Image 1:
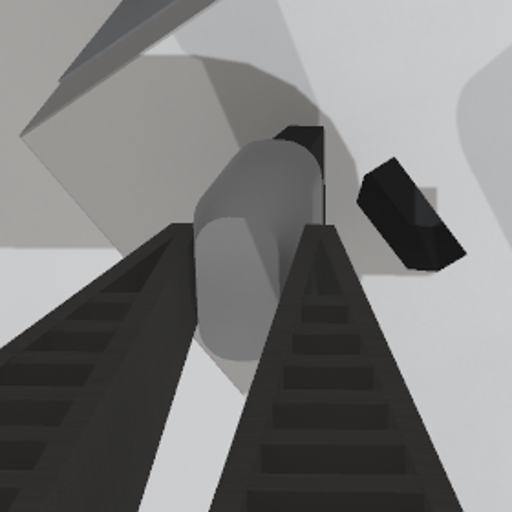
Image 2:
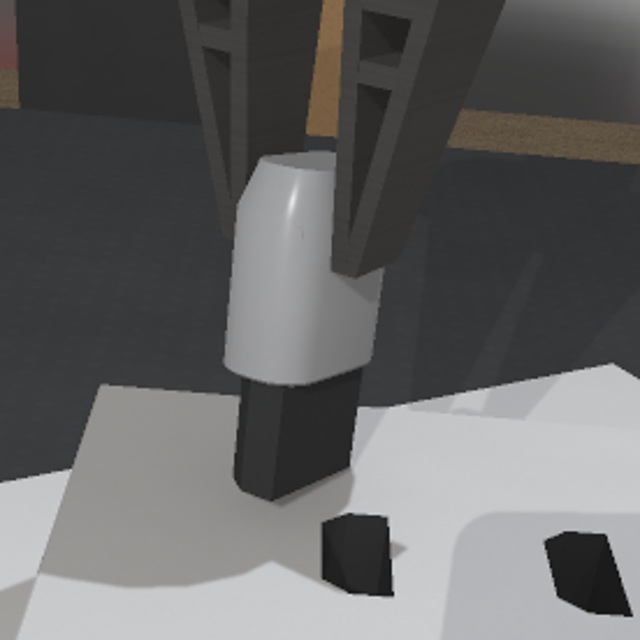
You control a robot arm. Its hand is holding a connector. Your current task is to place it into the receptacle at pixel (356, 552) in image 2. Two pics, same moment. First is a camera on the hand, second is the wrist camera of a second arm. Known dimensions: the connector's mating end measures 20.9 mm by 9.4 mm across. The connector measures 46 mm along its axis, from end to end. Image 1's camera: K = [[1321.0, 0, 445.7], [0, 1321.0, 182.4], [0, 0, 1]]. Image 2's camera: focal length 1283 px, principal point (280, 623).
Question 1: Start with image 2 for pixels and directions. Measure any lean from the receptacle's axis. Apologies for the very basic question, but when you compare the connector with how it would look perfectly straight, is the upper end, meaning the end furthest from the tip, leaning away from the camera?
Yes

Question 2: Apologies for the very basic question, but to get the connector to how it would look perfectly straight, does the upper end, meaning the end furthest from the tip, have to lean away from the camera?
No

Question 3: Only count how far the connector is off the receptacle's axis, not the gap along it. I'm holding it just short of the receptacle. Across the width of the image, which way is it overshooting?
To the left.

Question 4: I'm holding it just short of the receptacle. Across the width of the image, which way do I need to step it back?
To the right.

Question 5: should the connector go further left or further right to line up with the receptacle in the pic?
further right

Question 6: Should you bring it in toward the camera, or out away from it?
In toward the camera

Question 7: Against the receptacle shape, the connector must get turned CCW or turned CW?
CCW
